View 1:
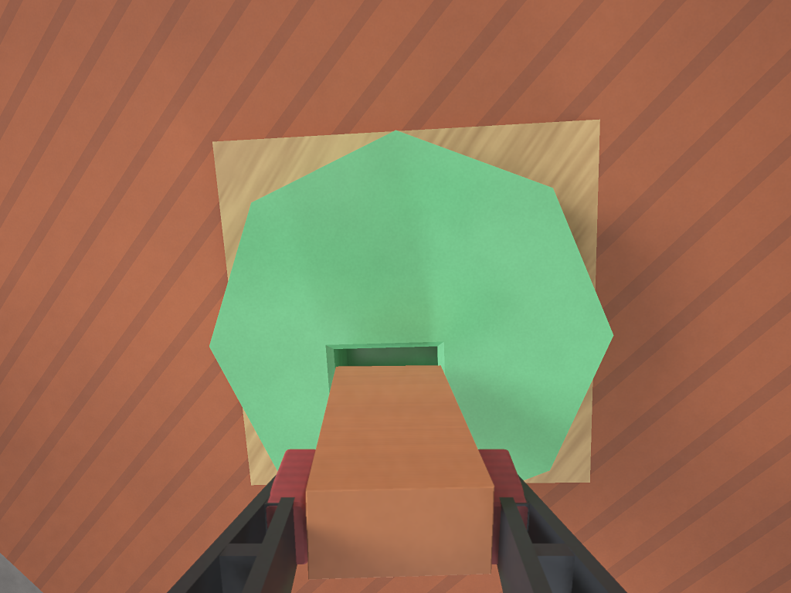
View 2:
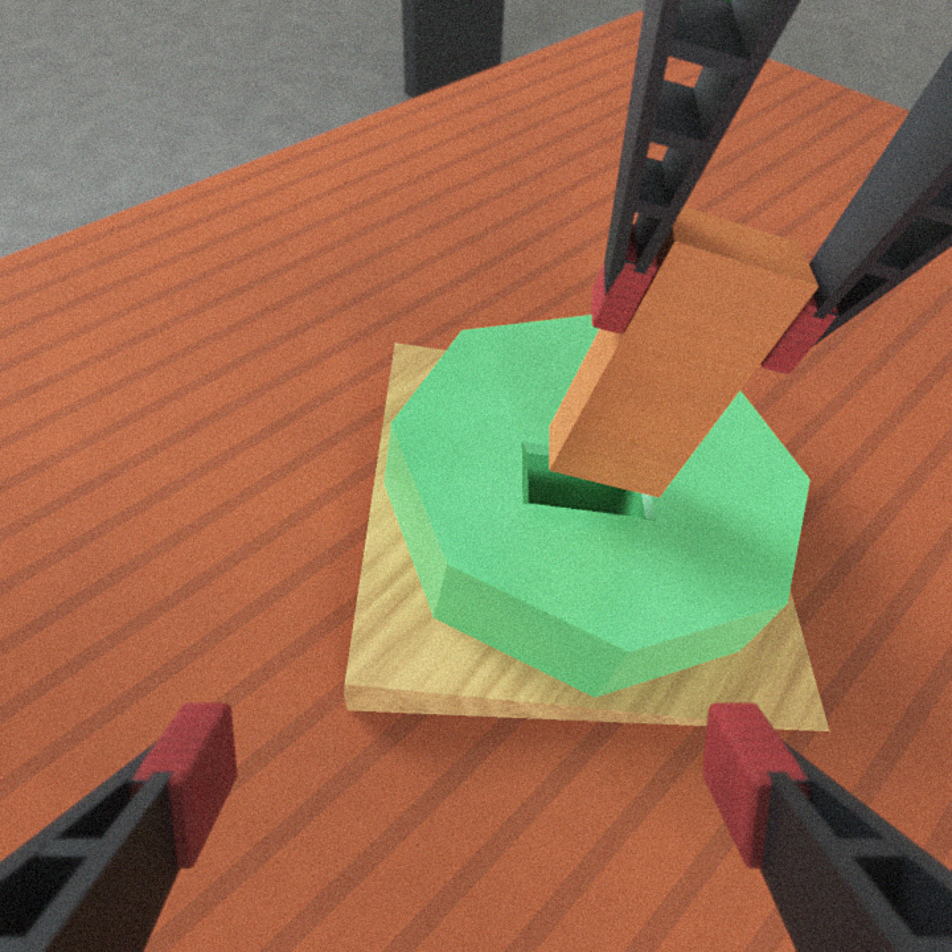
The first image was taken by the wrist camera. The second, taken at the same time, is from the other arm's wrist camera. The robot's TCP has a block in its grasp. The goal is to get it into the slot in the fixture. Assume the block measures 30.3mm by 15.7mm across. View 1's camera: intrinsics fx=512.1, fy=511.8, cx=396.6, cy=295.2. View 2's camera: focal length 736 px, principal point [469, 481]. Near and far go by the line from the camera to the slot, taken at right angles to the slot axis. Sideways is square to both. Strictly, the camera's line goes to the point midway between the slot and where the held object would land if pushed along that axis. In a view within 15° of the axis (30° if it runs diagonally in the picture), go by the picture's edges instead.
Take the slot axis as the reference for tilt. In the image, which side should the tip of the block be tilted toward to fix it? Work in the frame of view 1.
Right

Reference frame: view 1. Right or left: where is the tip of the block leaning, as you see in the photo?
left

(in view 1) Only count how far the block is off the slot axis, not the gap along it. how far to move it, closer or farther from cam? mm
closer, 0.6 mm

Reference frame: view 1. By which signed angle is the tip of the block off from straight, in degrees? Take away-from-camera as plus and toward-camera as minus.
+3°

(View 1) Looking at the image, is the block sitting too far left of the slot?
No

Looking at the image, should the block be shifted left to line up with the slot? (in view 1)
Yes

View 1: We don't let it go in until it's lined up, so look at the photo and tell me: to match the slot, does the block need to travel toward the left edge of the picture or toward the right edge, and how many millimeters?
Toward the left edge, 1.7 mm

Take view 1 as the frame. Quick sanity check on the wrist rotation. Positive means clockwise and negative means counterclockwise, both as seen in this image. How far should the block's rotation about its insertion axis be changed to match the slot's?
-3°

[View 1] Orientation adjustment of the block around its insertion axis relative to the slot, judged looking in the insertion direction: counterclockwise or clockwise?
counterclockwise
